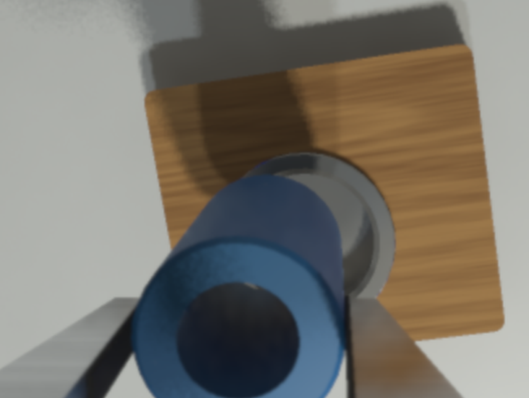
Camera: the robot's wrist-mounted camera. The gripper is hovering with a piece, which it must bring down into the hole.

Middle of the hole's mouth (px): (304, 243)
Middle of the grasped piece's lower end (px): (267, 248)
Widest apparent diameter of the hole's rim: 138 px
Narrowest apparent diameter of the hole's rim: 134 px
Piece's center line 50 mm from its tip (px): (248, 309)
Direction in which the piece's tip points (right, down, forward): [-0.02, -0.22, 0.97]

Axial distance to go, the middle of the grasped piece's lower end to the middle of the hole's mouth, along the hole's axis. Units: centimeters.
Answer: Can't tell exactly from nearly end-on: roughly 0.70 to 3.30 cm. A look from the side would help.
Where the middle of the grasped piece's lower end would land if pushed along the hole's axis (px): (284, 227)
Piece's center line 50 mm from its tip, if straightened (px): (224, 300)

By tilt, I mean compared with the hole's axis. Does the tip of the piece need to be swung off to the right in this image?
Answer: Yes.

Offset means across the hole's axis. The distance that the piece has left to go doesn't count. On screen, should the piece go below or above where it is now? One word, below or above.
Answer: below

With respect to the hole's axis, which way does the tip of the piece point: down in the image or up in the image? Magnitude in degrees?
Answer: Up, 2°

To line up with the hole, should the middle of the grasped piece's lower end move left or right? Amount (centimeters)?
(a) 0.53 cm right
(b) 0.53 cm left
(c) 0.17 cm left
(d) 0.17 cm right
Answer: a

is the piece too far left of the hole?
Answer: yes
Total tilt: 5°
